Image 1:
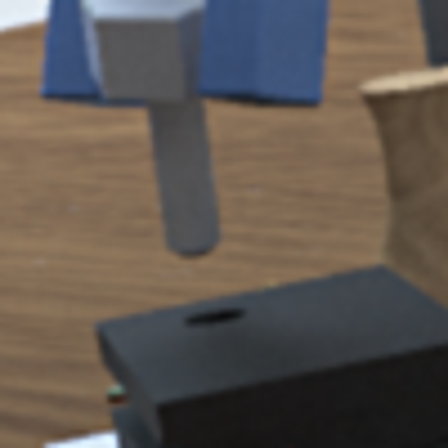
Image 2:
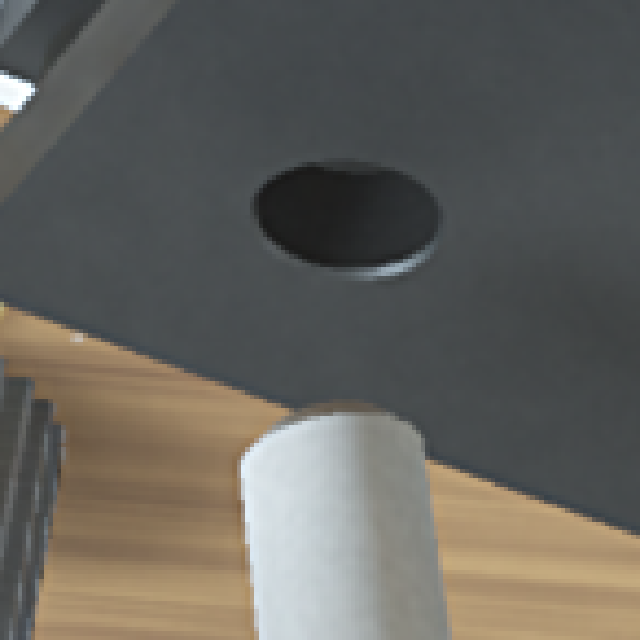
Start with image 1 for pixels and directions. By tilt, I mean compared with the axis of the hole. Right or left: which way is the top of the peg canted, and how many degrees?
Right, 2 degrees

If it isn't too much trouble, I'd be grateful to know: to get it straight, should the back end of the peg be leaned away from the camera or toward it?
Away

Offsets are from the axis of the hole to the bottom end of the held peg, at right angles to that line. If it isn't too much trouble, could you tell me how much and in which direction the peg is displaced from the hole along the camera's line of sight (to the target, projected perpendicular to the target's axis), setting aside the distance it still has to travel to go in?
0.9 mm toward the camera

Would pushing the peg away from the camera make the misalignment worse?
No

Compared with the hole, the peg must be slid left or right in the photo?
Right

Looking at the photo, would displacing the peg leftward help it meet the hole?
No
